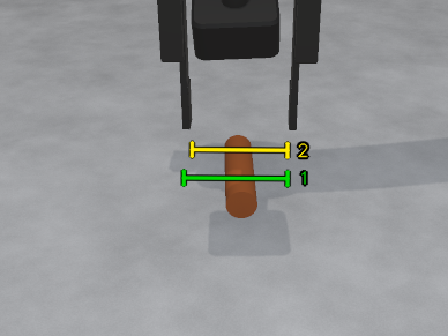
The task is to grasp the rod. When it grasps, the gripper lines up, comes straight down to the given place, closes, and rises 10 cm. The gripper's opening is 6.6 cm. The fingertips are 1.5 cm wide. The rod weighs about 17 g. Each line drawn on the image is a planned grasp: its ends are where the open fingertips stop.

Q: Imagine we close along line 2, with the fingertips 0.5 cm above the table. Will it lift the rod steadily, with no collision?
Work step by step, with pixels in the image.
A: Open fingertips: (192, 149) and (287, 150)
Way in: clear.
The fingers overlap it by 1.4 cm from their tips.
Width at the pads: 1.8 cm
Once gripped, the pads press on it head-on.
Weight: about 17 g
Center of mass: (239, 173), 3.6 cm horizontally from the middle of where it's gripped
The pads can hold that.
Answer: Yes.
